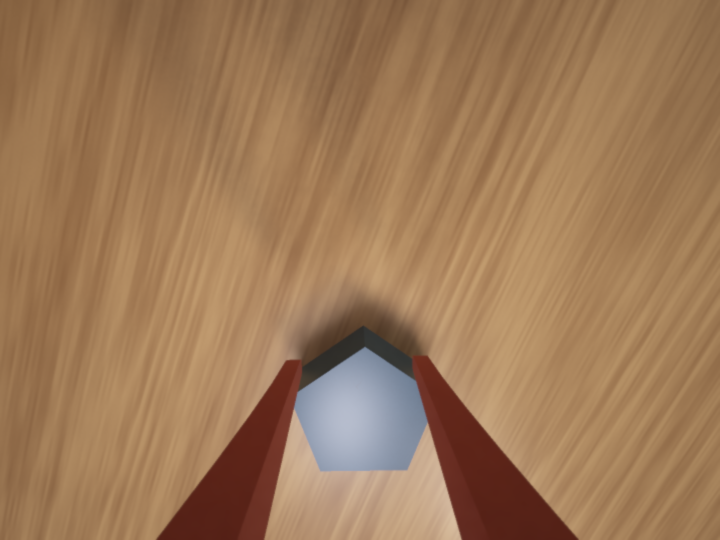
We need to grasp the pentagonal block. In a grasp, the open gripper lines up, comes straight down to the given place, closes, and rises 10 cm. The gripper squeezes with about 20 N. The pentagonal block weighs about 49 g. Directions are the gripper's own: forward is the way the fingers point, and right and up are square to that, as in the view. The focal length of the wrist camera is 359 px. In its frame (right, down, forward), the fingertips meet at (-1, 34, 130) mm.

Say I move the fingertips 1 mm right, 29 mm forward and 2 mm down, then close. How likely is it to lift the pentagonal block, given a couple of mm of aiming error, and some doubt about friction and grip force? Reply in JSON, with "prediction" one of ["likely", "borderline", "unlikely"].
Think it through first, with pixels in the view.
Open fingertips: (312, 336) and (403, 333)
Their height above the table: 6 mm
Way in: clear.
The fingers overlap it by 17 mm from their tips.
They meet a corner or a slope.
That's too steep for friction to hold.
Answer: {"prediction": "unlikely"}
